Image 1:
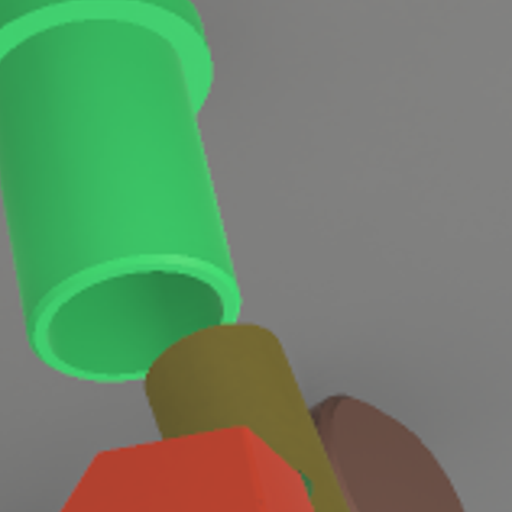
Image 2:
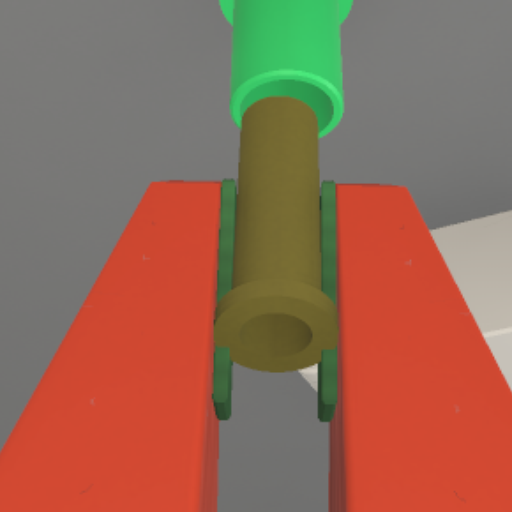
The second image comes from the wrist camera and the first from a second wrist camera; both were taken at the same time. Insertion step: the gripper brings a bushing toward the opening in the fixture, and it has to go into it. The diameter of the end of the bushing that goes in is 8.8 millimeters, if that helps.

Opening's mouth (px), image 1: [135, 324]
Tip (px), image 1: [213, 370]
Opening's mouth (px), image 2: [286, 111]
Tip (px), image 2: [279, 124]
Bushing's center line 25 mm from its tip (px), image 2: [276, 298]
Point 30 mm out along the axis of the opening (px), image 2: [288, 329]
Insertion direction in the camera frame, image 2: [0.01, -0.76, 0.65]
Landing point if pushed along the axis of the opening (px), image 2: [279, 84]
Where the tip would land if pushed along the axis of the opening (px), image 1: [194, 288]
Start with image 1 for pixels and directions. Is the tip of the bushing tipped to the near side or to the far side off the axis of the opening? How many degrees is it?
Far side, 3°
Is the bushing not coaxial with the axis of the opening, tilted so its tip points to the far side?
Yes
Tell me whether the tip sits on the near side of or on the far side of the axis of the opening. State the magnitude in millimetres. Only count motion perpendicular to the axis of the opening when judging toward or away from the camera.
Near side, 2.6 mm
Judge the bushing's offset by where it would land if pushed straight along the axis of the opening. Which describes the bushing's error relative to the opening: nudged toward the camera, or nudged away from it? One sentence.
It's nudged toward the camera.
